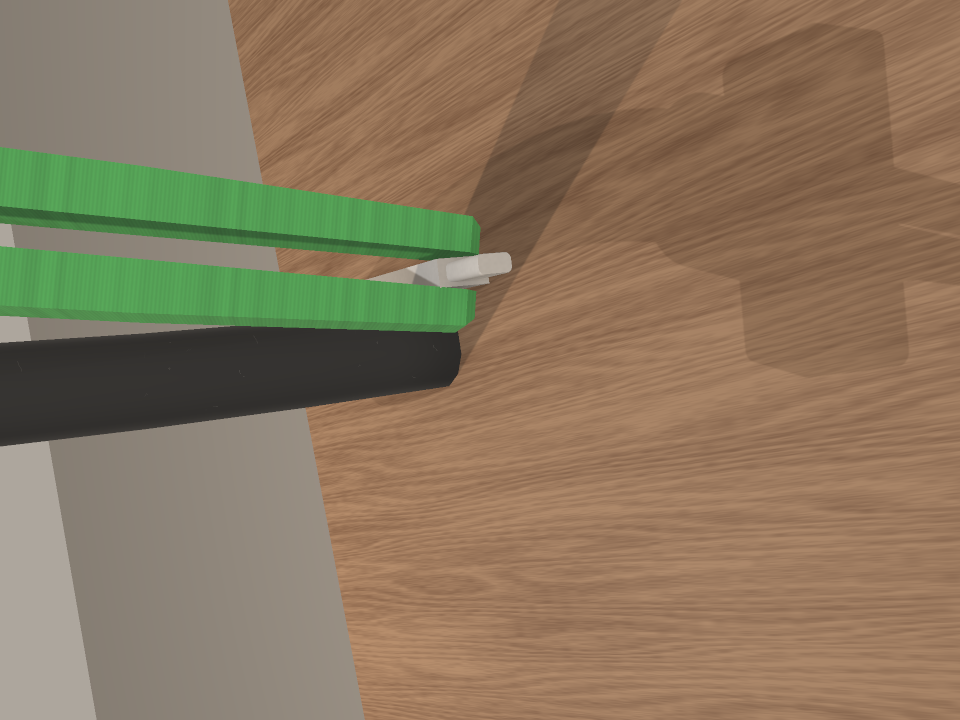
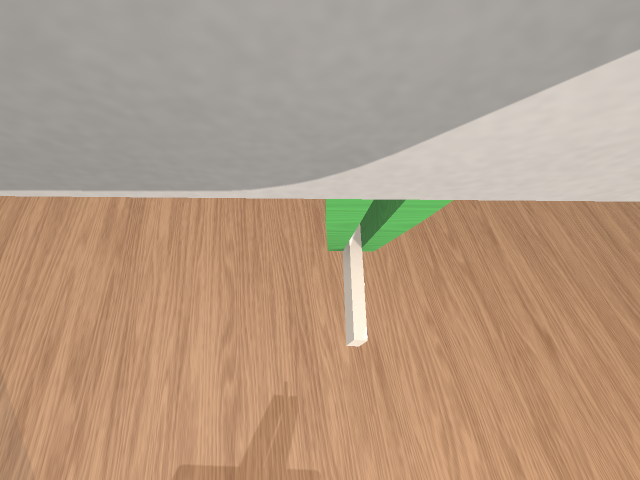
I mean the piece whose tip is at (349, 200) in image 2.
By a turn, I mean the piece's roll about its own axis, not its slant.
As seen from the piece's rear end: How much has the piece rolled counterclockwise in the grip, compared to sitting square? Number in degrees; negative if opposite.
-12

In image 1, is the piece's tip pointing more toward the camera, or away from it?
toward
